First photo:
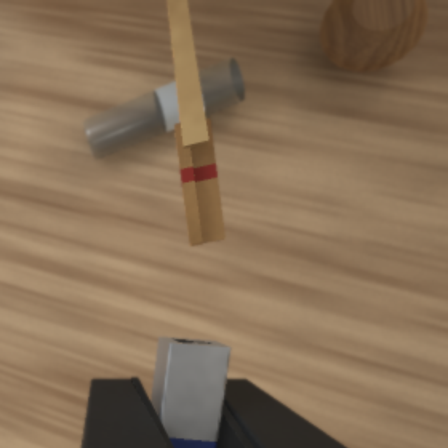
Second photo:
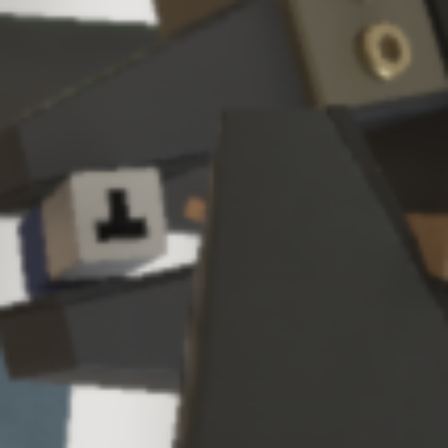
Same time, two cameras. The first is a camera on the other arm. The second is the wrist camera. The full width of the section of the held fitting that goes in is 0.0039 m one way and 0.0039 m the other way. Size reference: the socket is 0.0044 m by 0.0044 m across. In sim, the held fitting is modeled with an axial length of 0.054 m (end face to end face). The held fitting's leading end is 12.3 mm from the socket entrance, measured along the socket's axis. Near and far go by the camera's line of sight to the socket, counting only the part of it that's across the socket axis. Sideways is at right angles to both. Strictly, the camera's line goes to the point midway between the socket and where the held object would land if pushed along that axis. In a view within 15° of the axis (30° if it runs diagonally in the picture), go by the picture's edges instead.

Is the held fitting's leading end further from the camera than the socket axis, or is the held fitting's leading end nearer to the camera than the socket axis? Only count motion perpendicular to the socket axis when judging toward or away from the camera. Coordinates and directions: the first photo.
Nearer
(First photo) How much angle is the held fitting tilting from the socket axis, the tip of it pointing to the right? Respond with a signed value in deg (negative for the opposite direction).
14
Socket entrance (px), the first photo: (193, 341)
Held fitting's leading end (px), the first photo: (207, 242)
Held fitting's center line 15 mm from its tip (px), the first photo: (191, 114)
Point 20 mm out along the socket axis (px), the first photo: (215, 180)
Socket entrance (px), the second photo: (119, 214)
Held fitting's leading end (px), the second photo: (214, 194)
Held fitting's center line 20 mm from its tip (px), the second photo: (293, 211)
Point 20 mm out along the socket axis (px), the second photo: (189, 166)
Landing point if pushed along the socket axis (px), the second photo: (168, 222)
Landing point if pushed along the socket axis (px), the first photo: (193, 345)
